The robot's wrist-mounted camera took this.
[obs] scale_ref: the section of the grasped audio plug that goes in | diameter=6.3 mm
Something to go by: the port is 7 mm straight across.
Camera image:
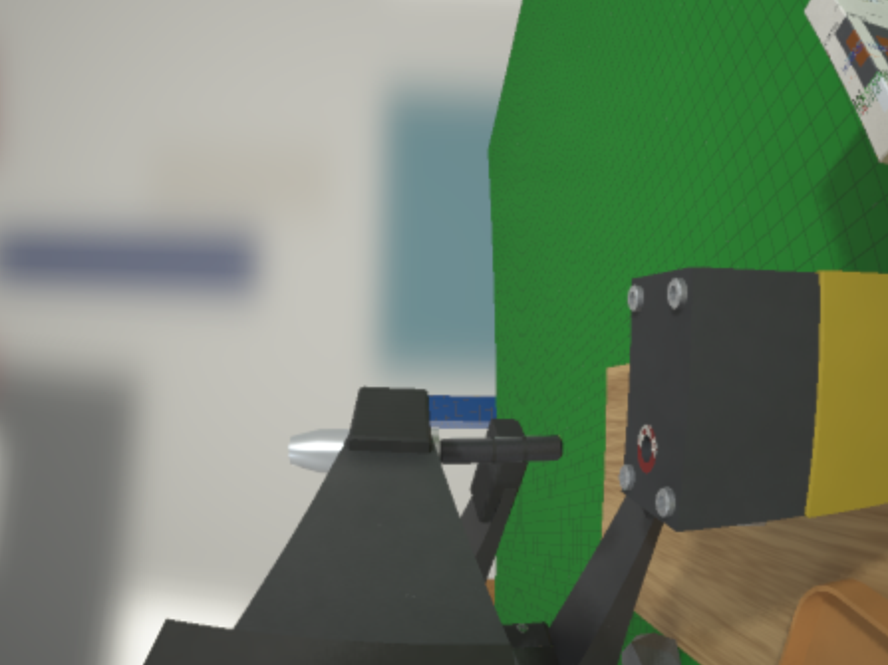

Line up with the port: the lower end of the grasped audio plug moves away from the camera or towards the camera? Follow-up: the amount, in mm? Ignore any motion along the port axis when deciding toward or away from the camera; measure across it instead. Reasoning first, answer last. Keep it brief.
Leading end at (561, 447), port at (646, 448)
Gap along the axis ≈ 21.4 mm
Pushed straight in, it lands at (641, 445)
Its miss has a component of 4.9 px away from the camera
Scale that way ≈ 1.54 px/mm
Offset = 4.9 / 1.54 = 3.2 mm
So: Towards, 3.2 mm
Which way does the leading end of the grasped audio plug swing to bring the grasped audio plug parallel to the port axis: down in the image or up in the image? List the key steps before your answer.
Leading end at (561, 447)
50 mm back along its center line: (354, 451)
If it were straight, that would be at (354, 444)
The difference has a component of 7.2 px down in the image
At about 4.14 px/mm, that's 7.2 / 4.14 = 1.7 mm
Its tail end leans asin(1.7 / 50) = 2° that way, so its leading end points up in the image
So: Down
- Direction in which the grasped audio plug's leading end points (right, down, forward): [1.00, 0.00, -0.02]
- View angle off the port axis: 67°
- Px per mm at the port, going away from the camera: 1.6
